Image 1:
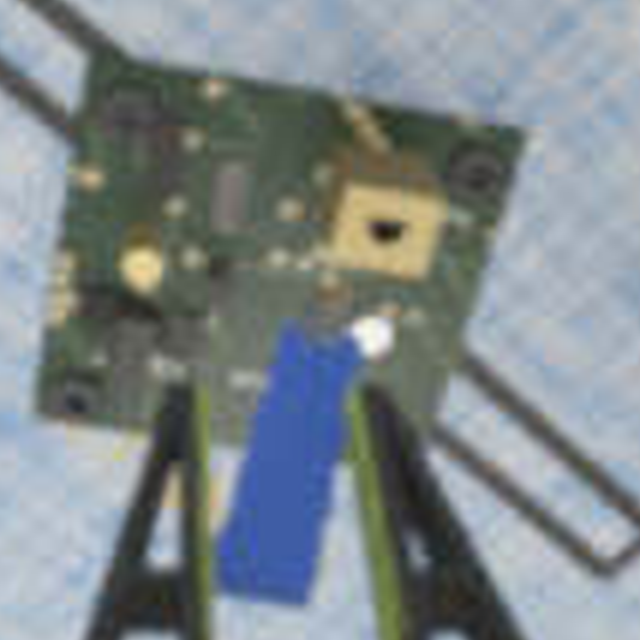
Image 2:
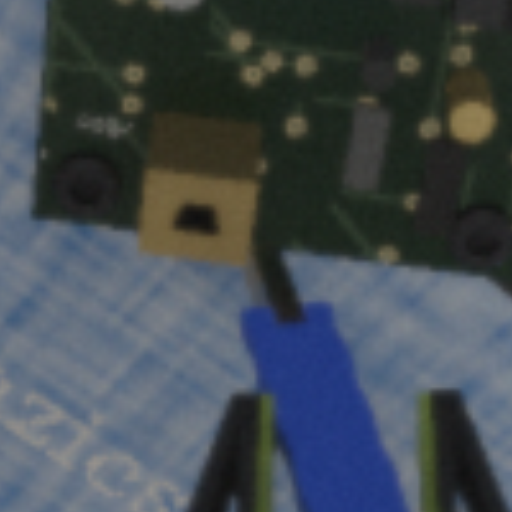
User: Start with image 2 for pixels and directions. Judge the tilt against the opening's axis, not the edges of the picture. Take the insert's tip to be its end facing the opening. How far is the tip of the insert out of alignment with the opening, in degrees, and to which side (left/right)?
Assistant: 12 degrees, left
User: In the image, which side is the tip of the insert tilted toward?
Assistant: Left
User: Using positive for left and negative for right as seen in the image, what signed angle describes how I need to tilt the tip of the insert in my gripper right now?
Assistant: -12°
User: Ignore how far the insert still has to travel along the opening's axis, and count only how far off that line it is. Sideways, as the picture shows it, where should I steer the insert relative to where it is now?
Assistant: Further left
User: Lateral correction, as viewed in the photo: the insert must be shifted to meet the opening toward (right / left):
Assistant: Left
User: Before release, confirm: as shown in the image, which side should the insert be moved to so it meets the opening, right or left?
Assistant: Left
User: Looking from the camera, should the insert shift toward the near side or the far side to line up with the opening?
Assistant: Far side
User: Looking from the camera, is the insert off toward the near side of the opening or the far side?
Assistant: Near side
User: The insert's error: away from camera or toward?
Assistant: Toward the camera.
